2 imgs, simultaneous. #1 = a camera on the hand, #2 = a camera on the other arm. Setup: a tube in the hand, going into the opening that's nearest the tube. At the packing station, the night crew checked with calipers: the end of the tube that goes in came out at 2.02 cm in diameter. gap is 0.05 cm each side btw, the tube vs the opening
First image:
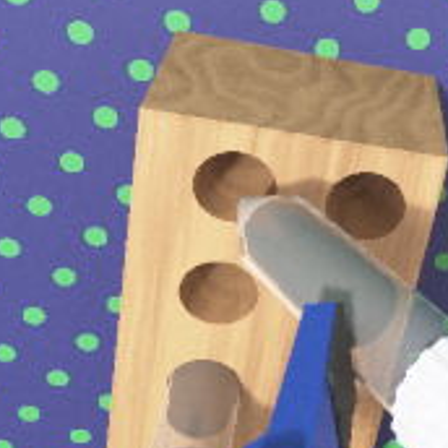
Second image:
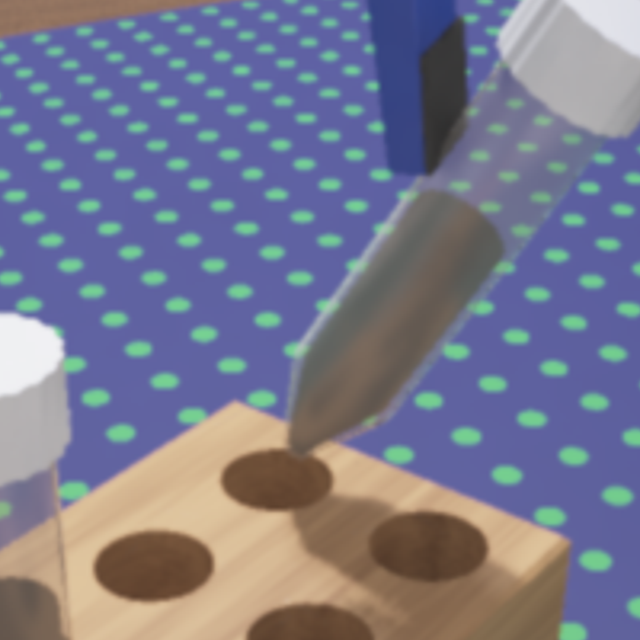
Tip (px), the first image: (247, 205)
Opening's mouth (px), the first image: (234, 187)
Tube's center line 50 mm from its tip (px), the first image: (347, 297)
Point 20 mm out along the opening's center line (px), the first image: (225, 230)
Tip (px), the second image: (294, 448)
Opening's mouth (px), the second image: (277, 479)
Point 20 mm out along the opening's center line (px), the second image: (276, 385)
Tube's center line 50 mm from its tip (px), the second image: (440, 253)
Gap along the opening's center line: 8.2 mm
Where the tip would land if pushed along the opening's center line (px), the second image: (295, 485)
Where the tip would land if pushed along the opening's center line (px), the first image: (250, 188)

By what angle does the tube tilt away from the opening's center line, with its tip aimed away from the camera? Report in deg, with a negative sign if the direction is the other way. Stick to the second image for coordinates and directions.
11

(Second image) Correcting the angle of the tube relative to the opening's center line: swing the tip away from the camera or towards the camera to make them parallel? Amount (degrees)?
Towards, 11 deg

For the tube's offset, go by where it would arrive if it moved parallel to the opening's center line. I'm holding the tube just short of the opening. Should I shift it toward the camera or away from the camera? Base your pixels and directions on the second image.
I should shift it away from the camera.

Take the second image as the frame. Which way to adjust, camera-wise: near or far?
Far.

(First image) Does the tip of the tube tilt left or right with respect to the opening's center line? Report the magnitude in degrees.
Left, 28 deg

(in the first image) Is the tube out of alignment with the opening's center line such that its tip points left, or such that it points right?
Left
